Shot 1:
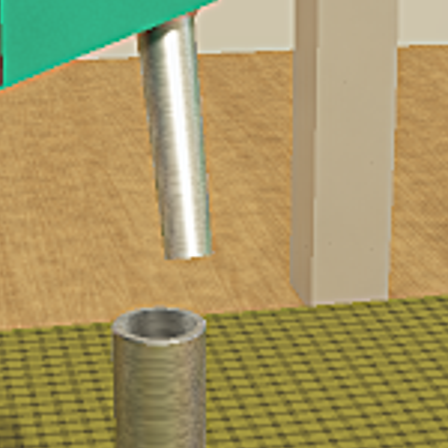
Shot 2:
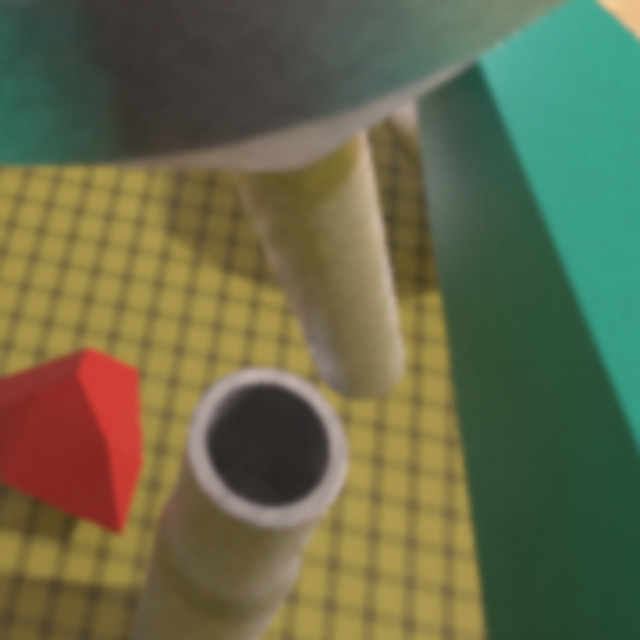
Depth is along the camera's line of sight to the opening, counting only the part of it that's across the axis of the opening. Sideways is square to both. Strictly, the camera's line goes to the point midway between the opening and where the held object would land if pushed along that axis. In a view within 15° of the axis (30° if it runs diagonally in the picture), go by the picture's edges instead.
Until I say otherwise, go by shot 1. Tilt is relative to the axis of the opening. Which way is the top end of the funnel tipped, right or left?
It's tipped left.
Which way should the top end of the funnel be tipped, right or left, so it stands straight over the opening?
It should be tipped right.
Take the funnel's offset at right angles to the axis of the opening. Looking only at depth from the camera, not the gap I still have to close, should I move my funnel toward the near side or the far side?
Toward the far side.
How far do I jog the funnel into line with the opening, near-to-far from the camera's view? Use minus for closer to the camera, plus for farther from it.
+6.4 mm
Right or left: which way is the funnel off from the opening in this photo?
It's off to the right.
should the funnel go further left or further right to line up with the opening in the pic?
further left
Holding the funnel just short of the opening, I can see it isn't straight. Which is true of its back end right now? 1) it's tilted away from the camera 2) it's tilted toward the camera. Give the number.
1
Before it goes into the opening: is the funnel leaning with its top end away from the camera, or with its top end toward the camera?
away
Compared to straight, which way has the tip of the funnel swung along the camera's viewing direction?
Toward the camera
